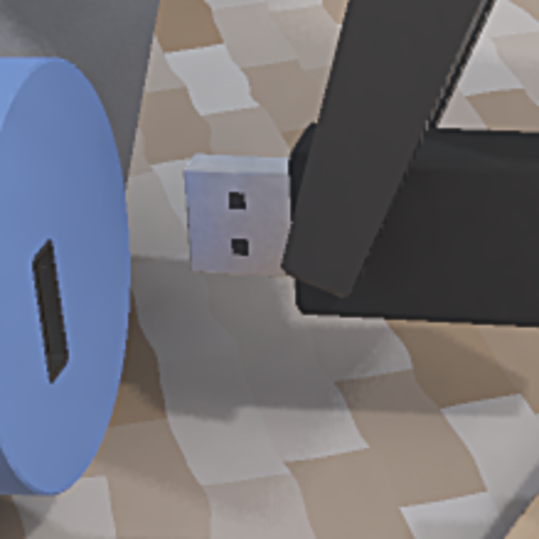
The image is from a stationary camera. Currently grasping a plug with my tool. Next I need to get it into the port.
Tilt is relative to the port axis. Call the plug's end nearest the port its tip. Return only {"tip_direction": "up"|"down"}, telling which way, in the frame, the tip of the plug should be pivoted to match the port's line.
{"tip_direction": "down"}
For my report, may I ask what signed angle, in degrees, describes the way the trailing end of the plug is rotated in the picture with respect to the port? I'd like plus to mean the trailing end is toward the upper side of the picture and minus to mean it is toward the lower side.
-2.0°
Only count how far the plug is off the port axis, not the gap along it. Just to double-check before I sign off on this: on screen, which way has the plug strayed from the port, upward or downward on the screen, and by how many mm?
Upward, 10.2 mm
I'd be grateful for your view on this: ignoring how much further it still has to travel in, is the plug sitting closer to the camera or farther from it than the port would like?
farther
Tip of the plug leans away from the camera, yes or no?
No
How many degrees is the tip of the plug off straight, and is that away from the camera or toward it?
1.9°, toward the camera
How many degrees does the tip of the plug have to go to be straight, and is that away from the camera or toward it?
1.9°, away from the camera
